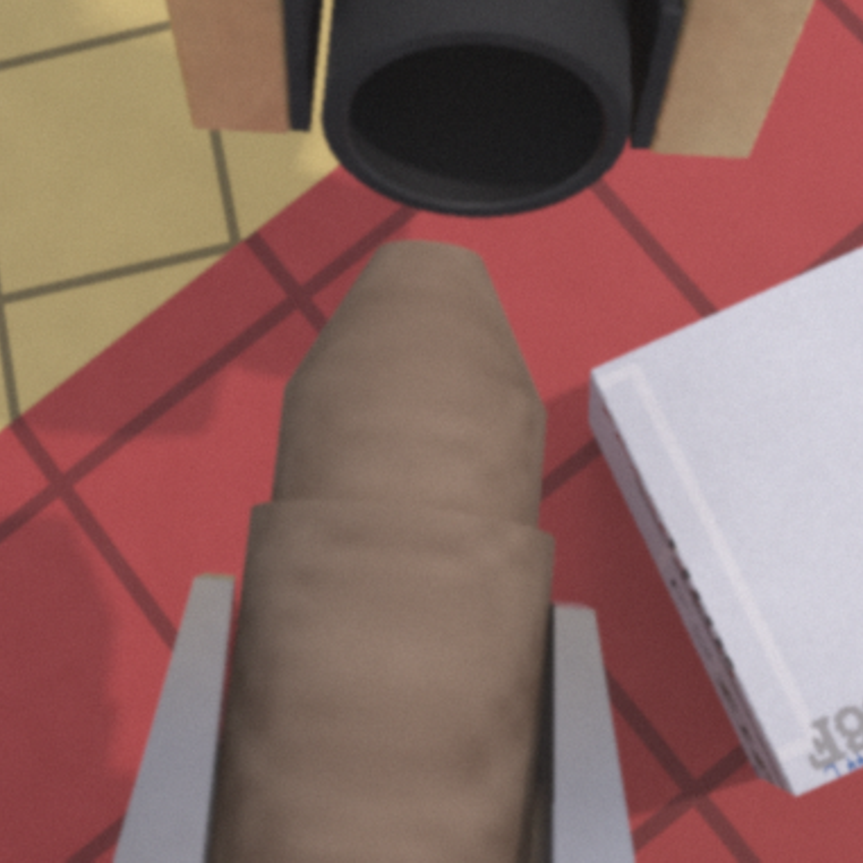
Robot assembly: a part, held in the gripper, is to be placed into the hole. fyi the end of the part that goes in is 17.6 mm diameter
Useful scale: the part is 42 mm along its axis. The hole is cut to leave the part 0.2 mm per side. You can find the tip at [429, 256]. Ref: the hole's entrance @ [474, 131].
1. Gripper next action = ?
Tilt the part's rear end 3° right and 18° towards the camera, pivoting on its tip. Shift the part 2.7 mm right and 1.0 mm towards the camera. Then slide it straight in.

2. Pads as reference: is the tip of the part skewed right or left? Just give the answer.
Right

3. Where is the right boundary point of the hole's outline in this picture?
[602, 136]

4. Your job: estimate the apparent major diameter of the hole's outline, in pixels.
255 px

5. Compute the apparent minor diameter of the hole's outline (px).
158 px

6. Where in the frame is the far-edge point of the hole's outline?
[470, 206]

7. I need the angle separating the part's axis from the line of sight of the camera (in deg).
74°

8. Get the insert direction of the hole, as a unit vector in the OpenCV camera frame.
[0.06, -0.85, 0.52]

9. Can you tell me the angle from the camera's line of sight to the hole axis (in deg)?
52°

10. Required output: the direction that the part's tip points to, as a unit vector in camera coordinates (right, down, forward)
[0.10, -0.96, 0.24]

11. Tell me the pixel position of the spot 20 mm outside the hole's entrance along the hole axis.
[465, 377]

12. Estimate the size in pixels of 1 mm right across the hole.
14.2

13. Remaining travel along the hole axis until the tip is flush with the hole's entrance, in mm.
10.1 mm

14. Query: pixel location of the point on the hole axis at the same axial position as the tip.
[470, 250]

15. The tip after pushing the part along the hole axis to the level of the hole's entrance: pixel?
[435, 139]
